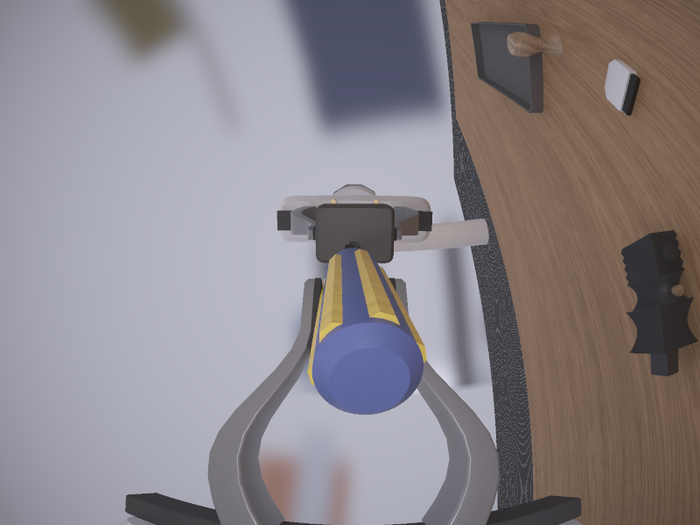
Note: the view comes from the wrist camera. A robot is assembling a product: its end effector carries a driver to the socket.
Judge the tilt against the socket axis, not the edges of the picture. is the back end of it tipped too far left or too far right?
right
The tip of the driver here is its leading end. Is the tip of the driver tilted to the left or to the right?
The tip is tilted to the left.
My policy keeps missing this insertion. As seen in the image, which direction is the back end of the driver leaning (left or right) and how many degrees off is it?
Right, 3 degrees
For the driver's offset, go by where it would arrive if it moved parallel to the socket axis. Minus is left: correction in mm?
2.3 mm
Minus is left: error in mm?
-2.3 mm
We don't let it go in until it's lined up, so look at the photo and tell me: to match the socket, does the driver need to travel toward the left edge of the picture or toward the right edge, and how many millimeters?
Toward the right edge, 2.3 mm
